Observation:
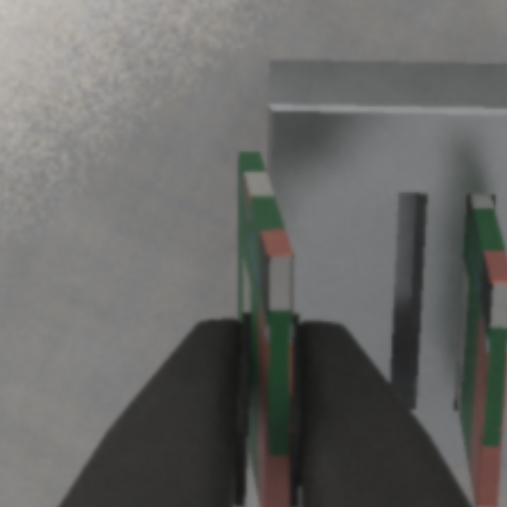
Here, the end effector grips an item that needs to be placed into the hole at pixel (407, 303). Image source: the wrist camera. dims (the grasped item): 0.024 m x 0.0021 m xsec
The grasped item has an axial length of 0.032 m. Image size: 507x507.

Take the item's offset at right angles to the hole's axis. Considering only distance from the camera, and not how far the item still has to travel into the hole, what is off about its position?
It is too close to the camera
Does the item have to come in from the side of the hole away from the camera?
No
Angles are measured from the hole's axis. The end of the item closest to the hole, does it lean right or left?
It leans left.
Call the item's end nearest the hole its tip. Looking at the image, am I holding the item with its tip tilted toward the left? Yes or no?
Yes
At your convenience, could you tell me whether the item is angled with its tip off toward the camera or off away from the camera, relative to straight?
Away
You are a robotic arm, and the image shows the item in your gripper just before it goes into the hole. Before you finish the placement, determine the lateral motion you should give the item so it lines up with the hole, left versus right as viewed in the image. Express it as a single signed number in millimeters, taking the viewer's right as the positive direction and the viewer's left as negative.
+15.8 mm
